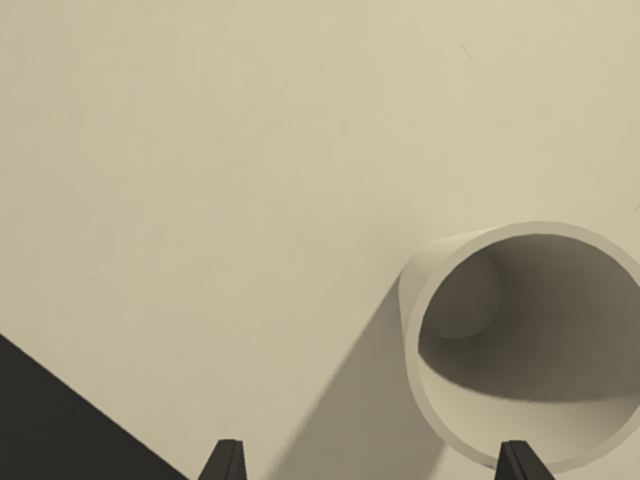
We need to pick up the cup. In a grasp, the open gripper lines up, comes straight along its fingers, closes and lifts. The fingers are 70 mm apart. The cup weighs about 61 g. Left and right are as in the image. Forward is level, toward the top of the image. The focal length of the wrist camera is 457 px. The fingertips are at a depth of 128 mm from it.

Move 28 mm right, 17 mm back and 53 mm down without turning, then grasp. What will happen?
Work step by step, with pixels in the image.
Open fingertips: [342, 430] and [519, 430]
Their height above the table: 43 mm
Way in: clear.
Between the pads: nothing. They close 8 mm to the side of it.
Answer: The fingers miss it, and close on air.
